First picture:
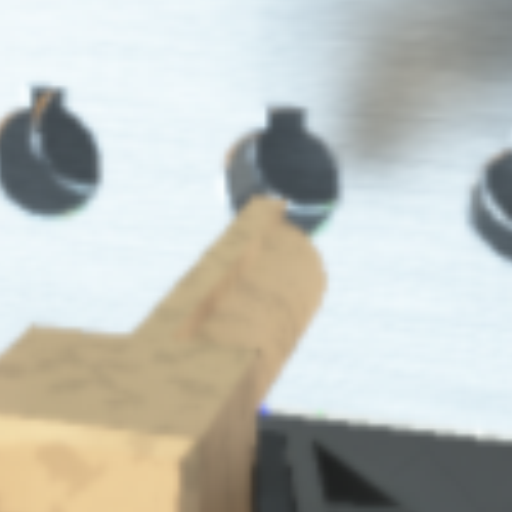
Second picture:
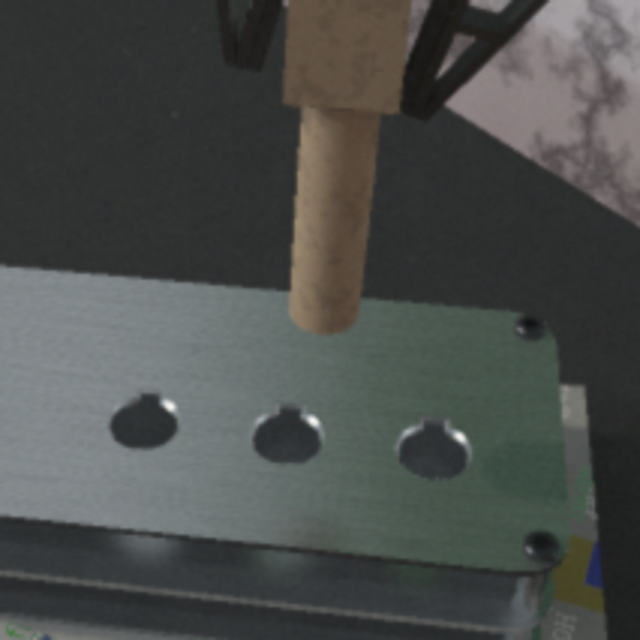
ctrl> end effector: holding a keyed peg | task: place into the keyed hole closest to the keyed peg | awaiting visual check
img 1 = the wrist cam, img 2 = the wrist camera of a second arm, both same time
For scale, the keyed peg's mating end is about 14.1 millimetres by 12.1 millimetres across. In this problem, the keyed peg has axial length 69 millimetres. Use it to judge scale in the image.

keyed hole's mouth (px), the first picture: (280, 185)
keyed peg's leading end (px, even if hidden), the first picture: (266, 276)
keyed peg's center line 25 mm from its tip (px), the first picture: (210, 352)
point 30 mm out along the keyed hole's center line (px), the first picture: (223, 249)
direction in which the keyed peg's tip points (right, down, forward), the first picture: [0.22, -0.27, 0.94]
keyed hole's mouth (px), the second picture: (287, 436)
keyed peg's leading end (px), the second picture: (323, 314)
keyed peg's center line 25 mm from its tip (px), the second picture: (333, 200)
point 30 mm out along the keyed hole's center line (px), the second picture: (293, 323)
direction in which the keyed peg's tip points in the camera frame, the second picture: [0.00, 0.73, 0.69]
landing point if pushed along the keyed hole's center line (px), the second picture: (313, 444)
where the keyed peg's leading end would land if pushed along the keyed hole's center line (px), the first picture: (325, 199)
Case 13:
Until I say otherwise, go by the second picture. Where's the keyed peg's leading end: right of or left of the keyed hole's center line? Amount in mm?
5.3 mm right
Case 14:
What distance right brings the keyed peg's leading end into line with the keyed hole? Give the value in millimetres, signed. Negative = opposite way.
-5.3
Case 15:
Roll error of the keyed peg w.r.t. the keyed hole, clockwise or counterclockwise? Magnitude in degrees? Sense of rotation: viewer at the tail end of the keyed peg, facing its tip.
0°
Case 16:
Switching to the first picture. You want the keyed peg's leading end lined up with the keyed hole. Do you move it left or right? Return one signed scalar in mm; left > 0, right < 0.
5.3
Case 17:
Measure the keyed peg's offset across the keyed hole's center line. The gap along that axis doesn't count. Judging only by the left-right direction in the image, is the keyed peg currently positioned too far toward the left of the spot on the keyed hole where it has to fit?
No
